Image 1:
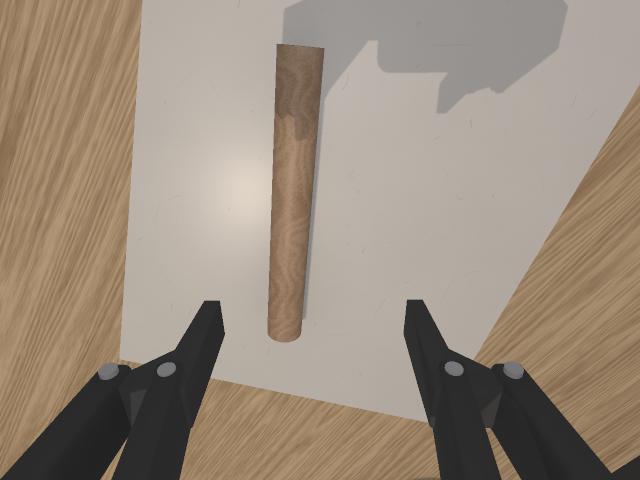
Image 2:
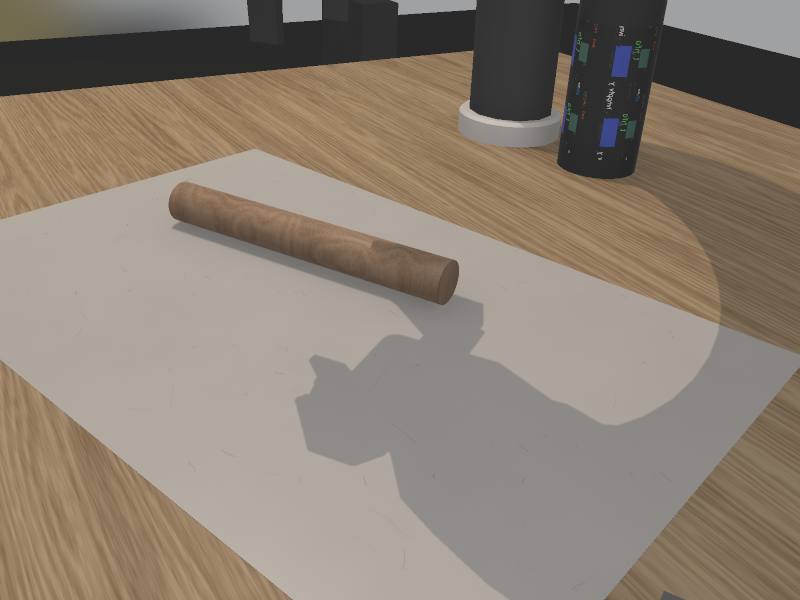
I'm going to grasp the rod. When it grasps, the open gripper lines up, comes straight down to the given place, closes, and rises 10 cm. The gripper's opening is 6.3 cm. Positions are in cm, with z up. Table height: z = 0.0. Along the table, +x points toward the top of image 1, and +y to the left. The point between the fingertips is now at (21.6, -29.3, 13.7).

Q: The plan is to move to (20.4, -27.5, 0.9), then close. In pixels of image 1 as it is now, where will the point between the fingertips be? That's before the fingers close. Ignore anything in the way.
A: (290, 210)

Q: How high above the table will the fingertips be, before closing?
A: 0.9 cm

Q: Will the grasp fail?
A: No.

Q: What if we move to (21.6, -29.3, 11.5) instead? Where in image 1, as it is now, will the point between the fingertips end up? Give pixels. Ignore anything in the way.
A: (314, 281)

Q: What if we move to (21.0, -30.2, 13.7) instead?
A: (340, 331)

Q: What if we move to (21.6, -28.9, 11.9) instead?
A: (303, 287)

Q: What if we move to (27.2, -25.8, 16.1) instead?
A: (155, 182)

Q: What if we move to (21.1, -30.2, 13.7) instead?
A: (338, 328)

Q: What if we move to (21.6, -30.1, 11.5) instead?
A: (335, 282)

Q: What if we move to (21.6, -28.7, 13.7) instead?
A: (295, 317)

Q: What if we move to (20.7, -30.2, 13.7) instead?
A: (339, 338)
